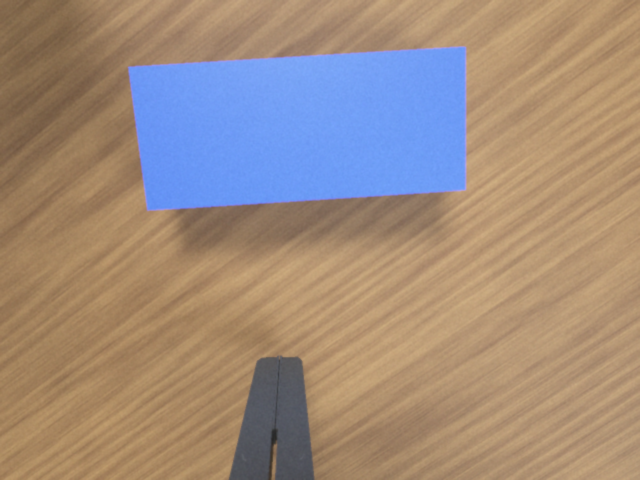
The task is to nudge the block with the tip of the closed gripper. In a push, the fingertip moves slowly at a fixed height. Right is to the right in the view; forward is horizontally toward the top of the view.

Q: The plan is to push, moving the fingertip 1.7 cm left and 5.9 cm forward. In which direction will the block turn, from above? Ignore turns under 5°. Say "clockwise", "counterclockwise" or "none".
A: clockwise

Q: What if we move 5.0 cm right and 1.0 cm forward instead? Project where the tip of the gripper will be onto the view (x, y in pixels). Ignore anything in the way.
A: [453, 328]
